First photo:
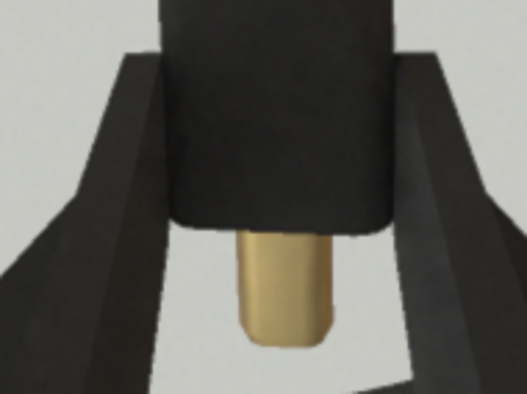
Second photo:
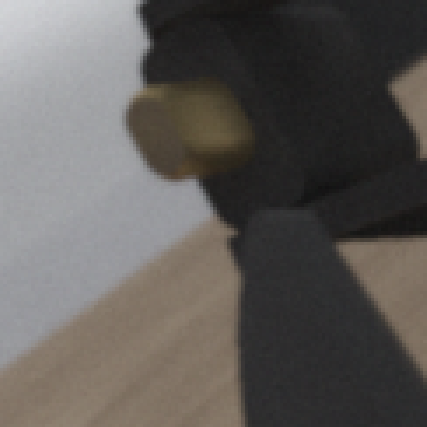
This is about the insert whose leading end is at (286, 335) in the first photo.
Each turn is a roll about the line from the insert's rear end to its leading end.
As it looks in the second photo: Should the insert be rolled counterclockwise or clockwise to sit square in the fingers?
Clockwise
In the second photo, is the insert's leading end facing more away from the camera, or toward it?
Toward
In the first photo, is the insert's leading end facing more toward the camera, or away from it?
Away
